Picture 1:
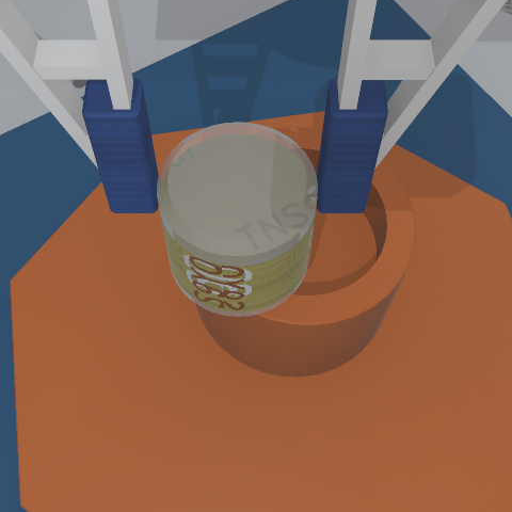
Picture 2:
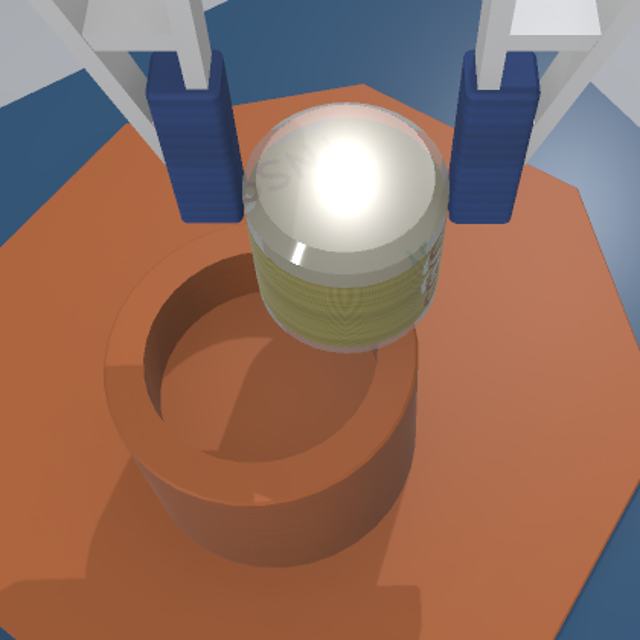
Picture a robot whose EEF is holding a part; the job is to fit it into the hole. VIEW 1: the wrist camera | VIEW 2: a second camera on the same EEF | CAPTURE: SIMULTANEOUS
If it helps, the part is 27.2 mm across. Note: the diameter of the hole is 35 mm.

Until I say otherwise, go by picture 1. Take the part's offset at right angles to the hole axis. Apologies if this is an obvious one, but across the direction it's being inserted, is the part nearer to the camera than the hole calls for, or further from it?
nearer
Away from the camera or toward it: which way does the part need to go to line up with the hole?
away
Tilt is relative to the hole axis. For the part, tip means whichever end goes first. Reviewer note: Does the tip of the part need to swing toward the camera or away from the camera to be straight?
The tip needs to swing 2° away from the camera.
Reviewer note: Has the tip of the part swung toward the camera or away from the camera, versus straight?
The tip has swung 2° toward the camera.
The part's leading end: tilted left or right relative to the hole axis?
right
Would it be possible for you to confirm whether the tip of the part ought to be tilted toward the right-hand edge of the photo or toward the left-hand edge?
It ought to be tilted toward the left-hand edge.
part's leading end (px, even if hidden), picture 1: (239,257)
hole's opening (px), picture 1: (302,217)
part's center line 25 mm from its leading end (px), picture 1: (237,186)
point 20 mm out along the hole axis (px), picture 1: (312,164)
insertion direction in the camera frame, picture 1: [-0.03, 0.49, 0.87]
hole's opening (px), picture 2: (260,350)
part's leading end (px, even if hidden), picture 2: (348,277)
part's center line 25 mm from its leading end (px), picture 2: (345,184)
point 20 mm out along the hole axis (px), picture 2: (242,282)
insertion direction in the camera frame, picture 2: [0.04, 0.54, 0.84]
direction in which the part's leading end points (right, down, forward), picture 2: [0.00, 0.52, 0.86]
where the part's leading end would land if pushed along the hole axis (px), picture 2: (349,286)
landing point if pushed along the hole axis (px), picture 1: (238,263)
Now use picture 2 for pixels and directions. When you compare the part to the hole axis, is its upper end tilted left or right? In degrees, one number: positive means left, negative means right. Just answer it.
-1
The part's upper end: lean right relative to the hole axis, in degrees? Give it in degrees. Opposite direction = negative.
1
